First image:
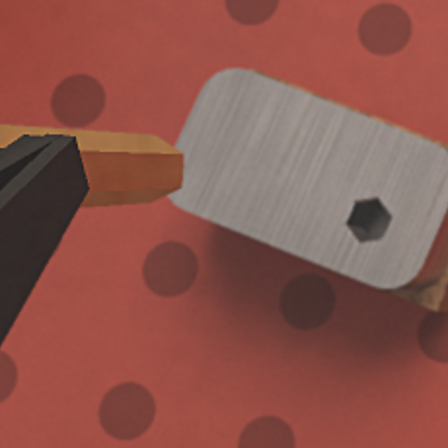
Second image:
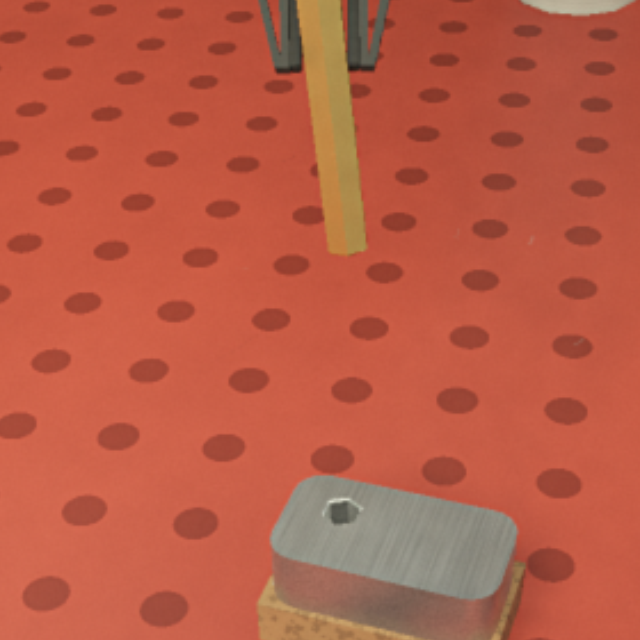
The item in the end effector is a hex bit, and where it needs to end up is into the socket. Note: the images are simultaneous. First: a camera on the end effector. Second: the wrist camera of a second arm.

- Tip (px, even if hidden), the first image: [154, 169]
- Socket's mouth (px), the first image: [367, 220]
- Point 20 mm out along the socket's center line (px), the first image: [329, 210]
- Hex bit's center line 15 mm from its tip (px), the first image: [97, 169]
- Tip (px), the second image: [348, 248]
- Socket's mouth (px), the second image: [342, 511]
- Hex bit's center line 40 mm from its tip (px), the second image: [325, 51]
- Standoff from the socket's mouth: 75.1 mm
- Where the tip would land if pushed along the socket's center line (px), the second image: [351, 510]
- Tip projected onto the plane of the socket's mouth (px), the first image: [356, 221]
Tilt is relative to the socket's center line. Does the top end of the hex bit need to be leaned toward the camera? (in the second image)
Yes
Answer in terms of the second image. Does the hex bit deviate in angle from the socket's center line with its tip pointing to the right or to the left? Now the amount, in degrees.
Right, 6°
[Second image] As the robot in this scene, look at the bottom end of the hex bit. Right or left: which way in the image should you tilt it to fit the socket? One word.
left
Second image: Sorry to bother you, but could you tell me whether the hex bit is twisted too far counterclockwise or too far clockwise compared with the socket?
Counterclockwise
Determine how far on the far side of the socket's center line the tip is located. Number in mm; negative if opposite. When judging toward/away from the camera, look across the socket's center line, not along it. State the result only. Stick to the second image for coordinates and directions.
0.3
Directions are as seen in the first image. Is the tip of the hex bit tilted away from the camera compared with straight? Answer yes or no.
yes
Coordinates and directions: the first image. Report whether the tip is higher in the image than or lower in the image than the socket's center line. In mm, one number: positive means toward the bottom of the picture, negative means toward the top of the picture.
0.8
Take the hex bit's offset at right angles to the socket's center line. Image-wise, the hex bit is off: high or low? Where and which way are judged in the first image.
Low
